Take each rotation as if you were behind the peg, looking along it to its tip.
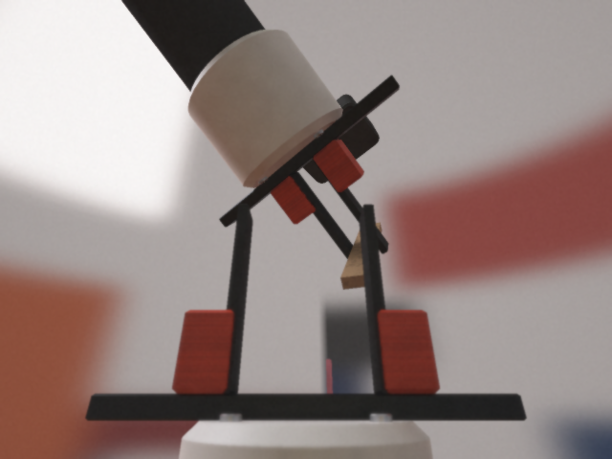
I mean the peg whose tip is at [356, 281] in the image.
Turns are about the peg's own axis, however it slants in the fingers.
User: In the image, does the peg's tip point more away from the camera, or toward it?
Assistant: Toward

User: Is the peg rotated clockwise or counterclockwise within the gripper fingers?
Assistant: Counterclockwise
